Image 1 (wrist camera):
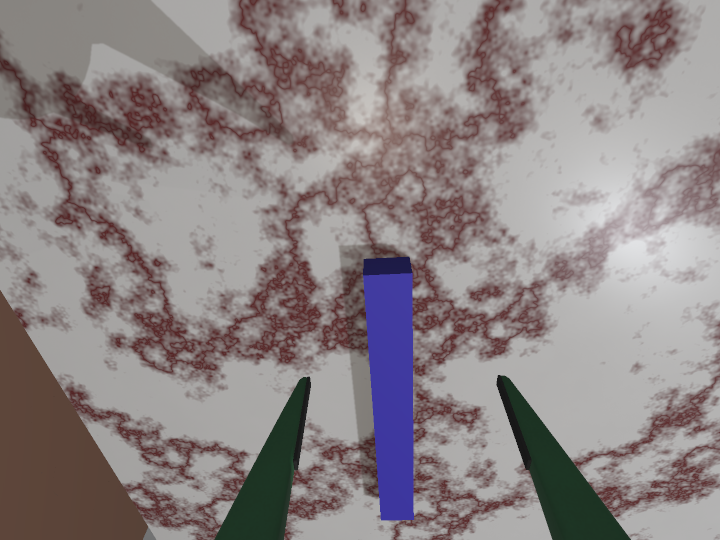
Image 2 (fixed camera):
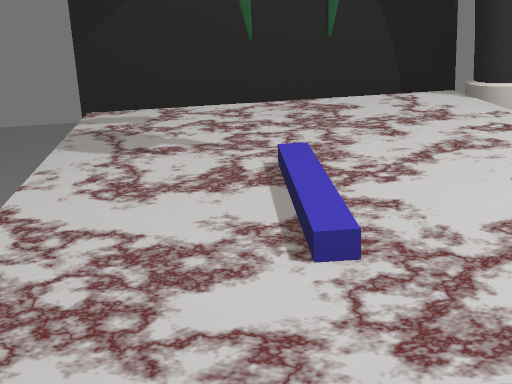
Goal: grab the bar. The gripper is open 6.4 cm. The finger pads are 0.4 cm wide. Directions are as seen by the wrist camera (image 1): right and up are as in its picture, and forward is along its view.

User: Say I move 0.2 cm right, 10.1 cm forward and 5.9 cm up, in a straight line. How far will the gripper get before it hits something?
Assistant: About 10.9 cm
